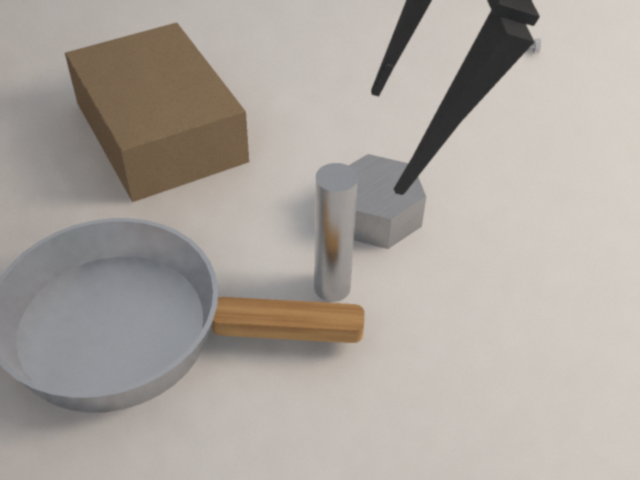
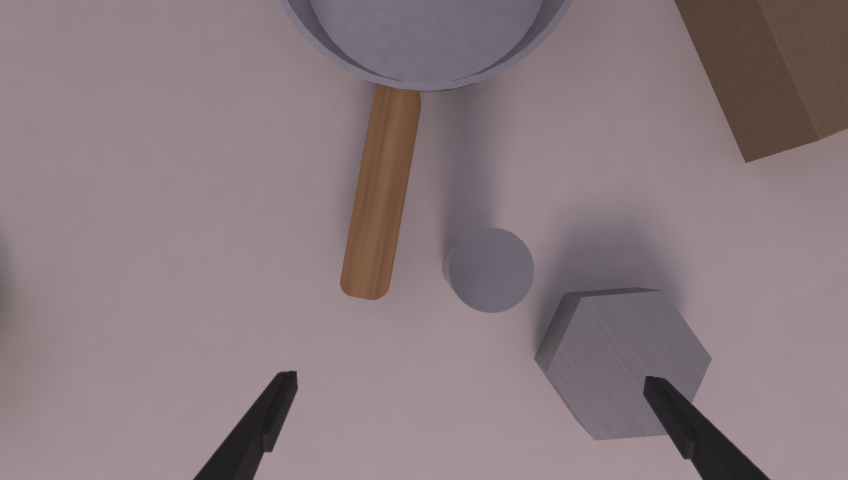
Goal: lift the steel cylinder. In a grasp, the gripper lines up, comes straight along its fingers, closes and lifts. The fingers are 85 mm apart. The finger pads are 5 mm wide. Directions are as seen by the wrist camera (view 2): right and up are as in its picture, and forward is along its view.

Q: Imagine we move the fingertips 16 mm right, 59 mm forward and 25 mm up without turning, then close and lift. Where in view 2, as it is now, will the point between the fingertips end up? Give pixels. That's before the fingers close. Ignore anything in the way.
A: (501, 267)

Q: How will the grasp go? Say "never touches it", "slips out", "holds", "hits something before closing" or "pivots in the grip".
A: holds
